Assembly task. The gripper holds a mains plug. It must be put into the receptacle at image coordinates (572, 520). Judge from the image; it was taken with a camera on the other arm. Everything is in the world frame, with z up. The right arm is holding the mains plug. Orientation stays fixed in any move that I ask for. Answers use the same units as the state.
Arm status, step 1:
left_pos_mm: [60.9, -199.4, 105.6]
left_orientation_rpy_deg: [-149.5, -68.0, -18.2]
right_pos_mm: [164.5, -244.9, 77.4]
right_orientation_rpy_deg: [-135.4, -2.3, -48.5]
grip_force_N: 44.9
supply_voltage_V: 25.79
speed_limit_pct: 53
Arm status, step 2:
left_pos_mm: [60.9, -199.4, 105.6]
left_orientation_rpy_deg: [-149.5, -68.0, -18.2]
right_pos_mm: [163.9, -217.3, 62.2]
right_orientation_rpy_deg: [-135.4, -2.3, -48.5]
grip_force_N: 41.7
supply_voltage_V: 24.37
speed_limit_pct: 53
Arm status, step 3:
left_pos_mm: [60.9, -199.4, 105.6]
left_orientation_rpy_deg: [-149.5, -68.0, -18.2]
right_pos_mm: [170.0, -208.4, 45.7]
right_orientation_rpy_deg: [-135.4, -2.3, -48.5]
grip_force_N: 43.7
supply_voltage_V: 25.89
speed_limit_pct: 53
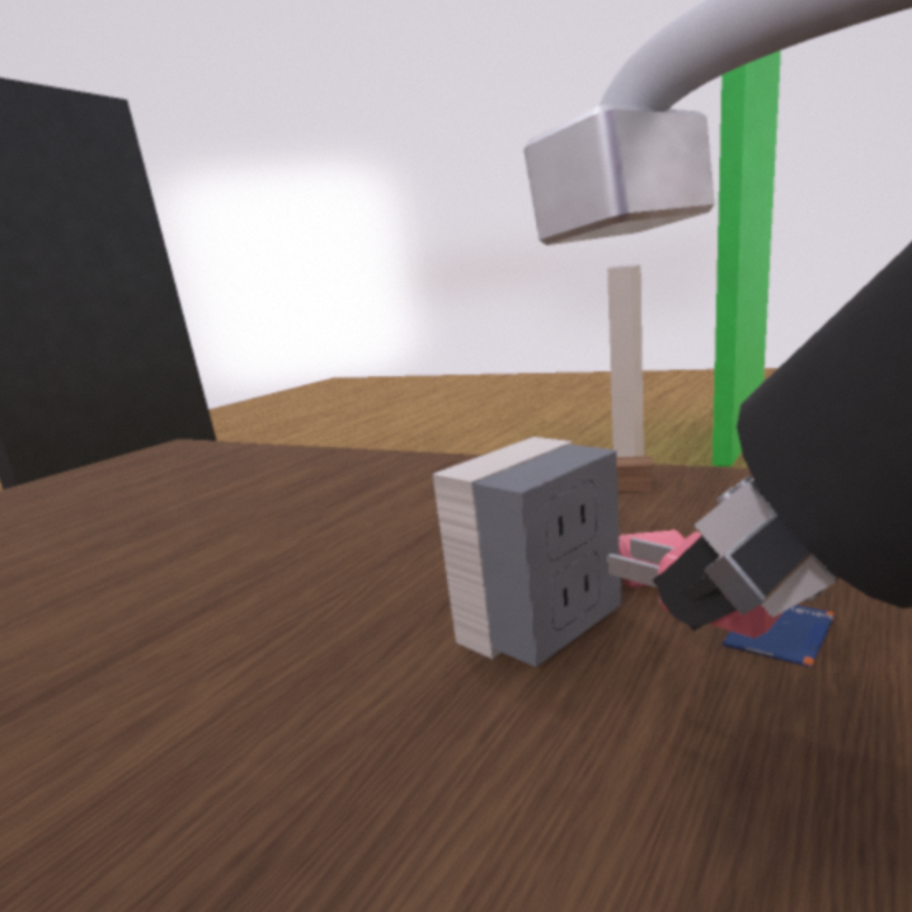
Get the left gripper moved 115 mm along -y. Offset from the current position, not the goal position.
[0.0, -115.0, 0.0]
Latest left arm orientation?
[-149.5, -68.0, -18.2]
